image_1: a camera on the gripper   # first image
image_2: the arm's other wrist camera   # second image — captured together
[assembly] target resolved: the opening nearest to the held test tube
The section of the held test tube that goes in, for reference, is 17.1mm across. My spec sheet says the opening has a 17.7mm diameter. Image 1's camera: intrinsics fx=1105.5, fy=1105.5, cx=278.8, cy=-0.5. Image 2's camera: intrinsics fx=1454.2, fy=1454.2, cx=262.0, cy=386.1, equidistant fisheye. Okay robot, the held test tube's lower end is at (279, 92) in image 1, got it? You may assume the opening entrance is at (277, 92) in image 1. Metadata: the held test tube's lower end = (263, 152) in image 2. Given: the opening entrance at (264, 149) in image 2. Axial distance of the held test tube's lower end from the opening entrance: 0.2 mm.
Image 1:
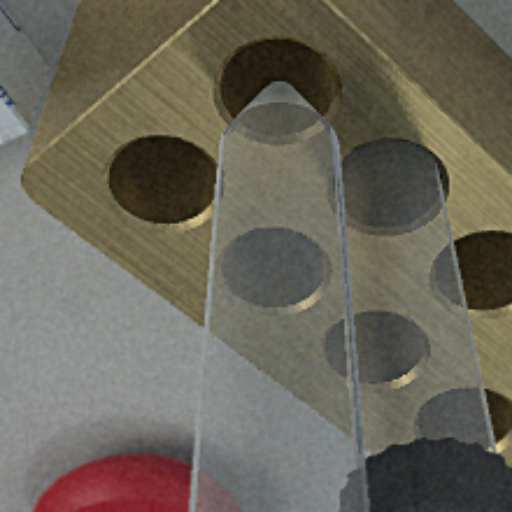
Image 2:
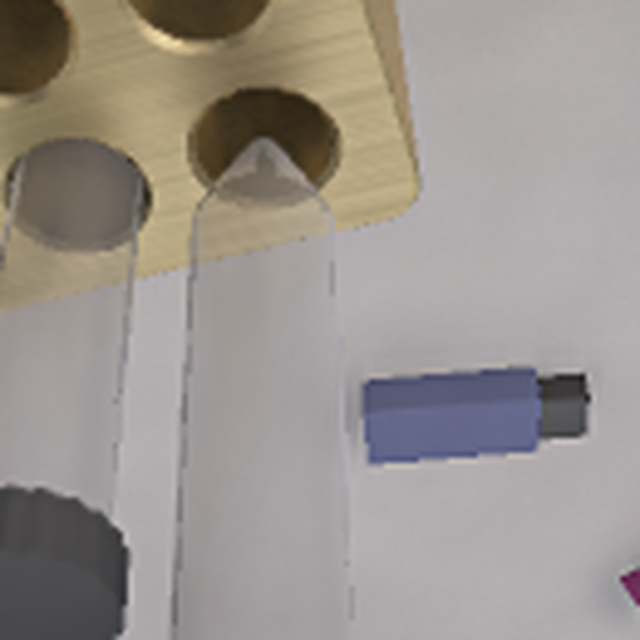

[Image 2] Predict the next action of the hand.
It's lined up and straight, so push it straight in.
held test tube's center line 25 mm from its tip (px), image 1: (279, 196)
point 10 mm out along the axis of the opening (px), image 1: (277, 130)
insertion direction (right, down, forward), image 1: [0.00, -0.48, 0.88]
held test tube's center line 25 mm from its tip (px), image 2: (263, 284)
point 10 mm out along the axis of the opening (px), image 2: (264, 199)
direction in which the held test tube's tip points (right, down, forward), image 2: [0.00, -0.72, 0.69]
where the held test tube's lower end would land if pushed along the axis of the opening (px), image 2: (263, 151)
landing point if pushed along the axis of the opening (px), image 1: (279, 92)
